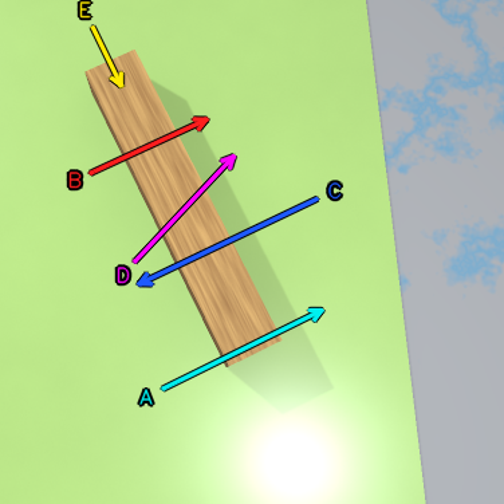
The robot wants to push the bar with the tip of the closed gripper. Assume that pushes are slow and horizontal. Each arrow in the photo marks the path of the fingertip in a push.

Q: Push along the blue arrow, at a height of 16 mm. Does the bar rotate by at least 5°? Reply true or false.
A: true
